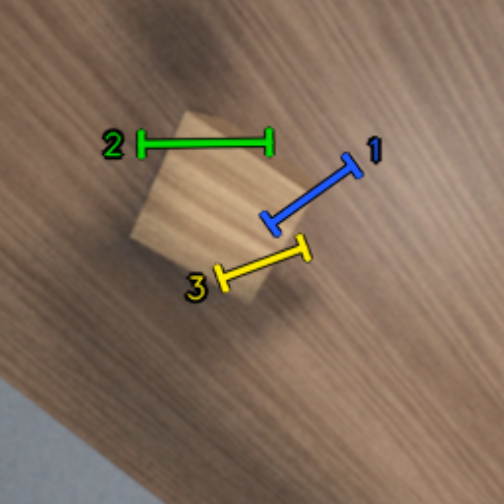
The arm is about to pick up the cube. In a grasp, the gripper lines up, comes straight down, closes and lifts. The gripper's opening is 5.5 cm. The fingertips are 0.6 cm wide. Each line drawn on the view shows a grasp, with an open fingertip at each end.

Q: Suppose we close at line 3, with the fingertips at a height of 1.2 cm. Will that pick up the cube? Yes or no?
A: No
